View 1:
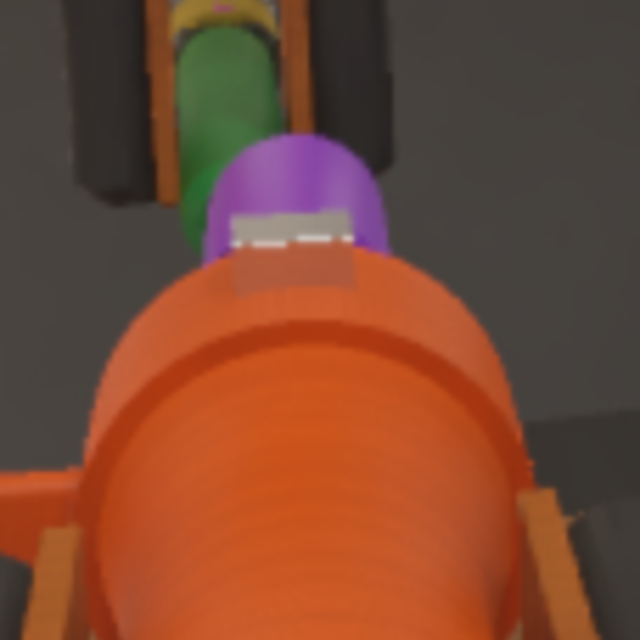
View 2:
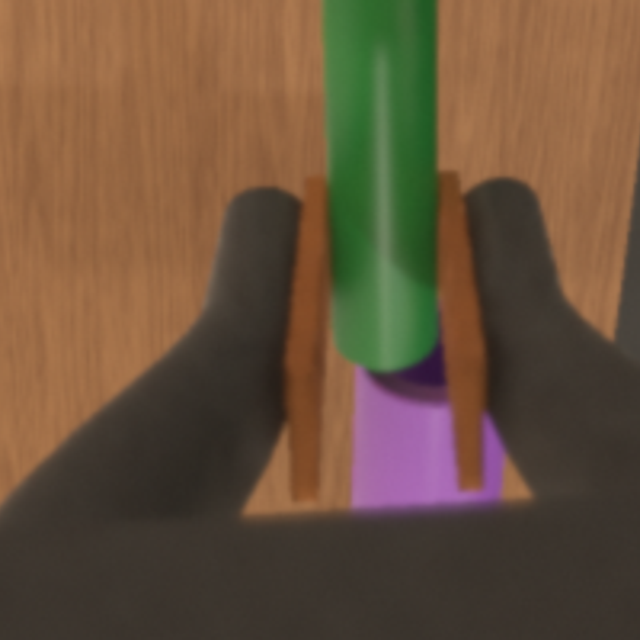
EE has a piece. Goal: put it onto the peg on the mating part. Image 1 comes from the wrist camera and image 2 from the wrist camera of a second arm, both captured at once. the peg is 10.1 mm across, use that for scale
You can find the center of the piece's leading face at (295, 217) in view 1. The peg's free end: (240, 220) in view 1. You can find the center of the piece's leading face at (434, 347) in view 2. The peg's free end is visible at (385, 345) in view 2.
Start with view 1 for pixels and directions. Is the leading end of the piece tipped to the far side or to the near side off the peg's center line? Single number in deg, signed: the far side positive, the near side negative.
1
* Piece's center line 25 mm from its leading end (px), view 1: (299, 325)
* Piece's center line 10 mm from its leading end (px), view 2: (429, 432)
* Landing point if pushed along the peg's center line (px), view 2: (434, 343)
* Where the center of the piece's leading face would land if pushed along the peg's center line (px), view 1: (295, 215)
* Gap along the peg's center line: 0.5 mm
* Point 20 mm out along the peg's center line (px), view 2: (388, 508)
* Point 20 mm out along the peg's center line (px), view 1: (250, 306)

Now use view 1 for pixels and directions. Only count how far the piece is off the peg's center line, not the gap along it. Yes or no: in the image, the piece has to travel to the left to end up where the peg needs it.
Yes

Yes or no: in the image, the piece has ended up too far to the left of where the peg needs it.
No

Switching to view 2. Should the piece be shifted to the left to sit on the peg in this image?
Yes

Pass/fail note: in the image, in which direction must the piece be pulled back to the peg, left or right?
Left
